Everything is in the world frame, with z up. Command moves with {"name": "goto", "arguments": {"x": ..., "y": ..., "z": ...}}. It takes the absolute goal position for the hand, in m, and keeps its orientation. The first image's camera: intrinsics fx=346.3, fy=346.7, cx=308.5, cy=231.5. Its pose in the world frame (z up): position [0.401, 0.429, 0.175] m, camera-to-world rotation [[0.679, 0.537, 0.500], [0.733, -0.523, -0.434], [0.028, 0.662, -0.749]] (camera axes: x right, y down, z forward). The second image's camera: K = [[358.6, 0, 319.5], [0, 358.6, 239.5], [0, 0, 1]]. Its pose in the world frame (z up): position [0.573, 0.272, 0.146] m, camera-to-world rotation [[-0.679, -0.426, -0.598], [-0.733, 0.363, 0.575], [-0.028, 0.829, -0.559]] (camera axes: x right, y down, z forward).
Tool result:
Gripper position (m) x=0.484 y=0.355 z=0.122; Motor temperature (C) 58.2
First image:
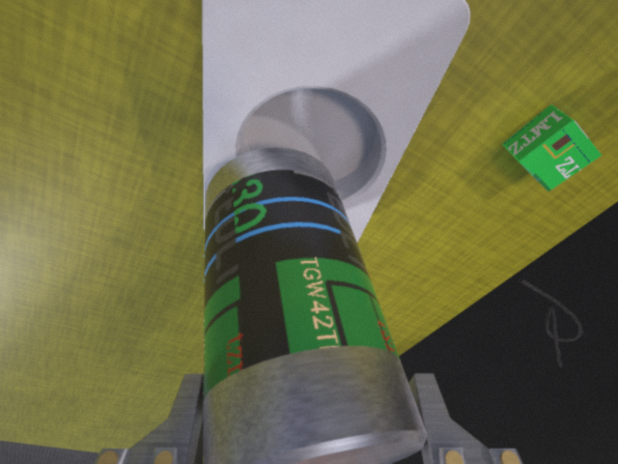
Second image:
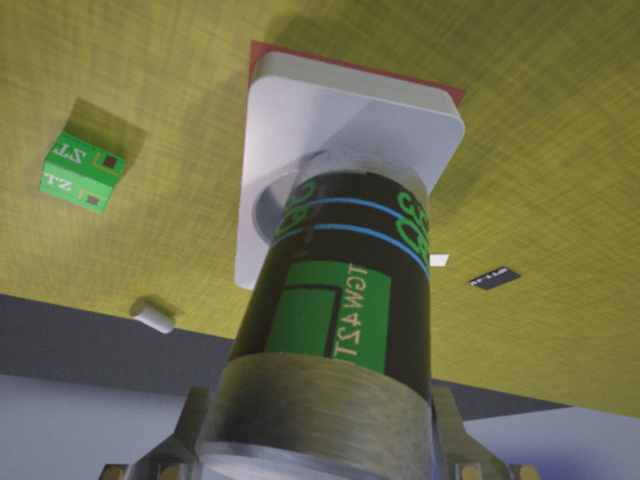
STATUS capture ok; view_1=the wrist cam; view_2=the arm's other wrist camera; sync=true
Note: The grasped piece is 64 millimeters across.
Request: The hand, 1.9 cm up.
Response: {"name": "goto", "arguments": {"x": 0.484, "y": 0.355, "z": 0.141}}
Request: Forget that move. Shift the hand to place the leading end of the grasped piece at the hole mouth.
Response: {"name": "goto", "arguments": {"x": 0.482, "y": 0.383, "z": 0.118}}
